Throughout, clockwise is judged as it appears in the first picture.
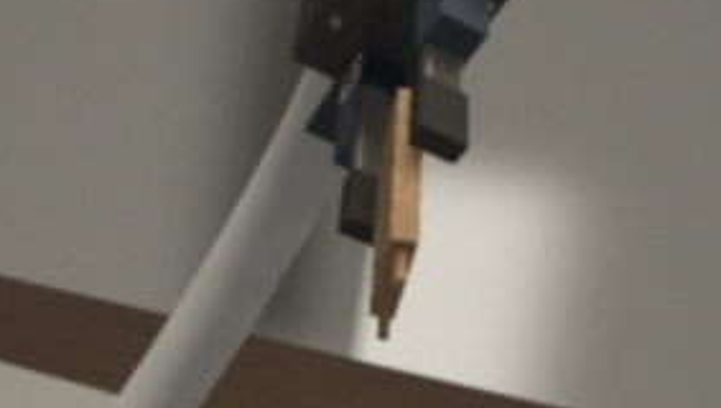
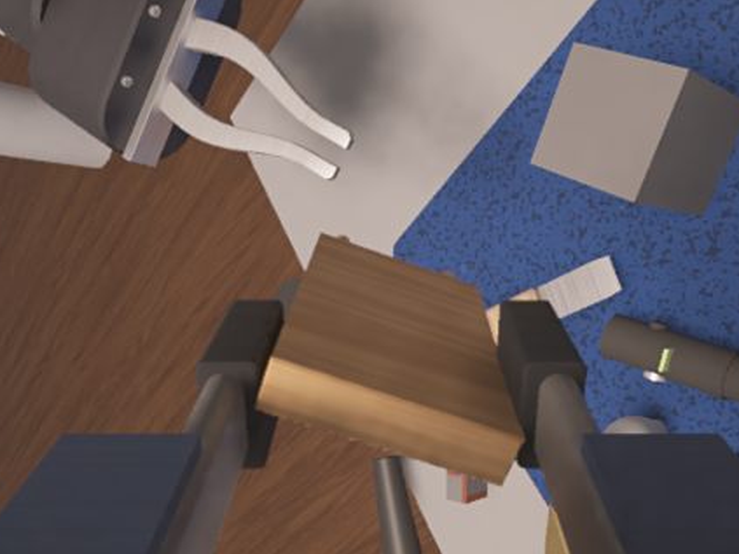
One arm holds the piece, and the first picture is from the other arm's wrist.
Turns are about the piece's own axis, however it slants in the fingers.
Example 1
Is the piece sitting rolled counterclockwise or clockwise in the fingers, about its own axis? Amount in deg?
counterclockwise, 19.7 deg
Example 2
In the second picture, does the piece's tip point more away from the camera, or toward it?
away
